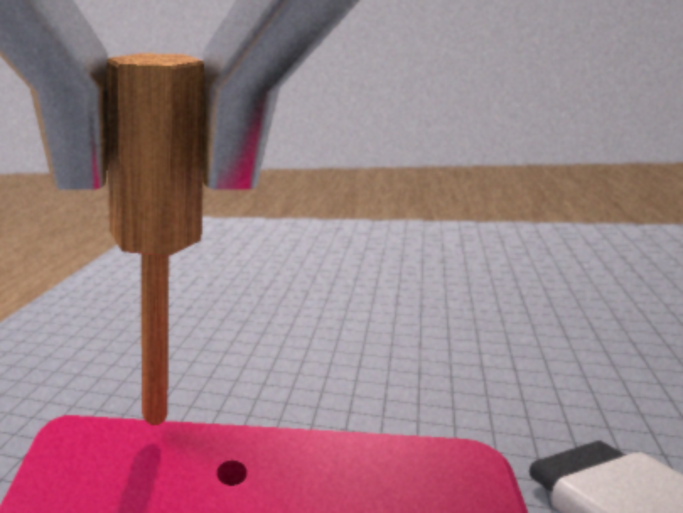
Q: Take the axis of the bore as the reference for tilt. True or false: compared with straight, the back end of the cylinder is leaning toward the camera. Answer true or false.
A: false

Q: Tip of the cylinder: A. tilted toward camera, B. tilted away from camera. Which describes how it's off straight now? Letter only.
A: A

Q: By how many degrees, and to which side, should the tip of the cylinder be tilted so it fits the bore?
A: 8° to the right

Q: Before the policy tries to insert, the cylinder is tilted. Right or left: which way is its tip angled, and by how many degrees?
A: Left, 8 degrees

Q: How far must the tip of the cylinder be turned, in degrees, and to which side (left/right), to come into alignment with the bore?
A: 8 degrees, right

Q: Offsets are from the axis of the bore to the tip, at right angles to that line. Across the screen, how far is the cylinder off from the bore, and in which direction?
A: 13 mm to the left

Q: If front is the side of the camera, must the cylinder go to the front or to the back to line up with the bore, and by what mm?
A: To the front, 12 mm.

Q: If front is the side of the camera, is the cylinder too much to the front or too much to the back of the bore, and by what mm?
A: Too much to the back, 12 mm.
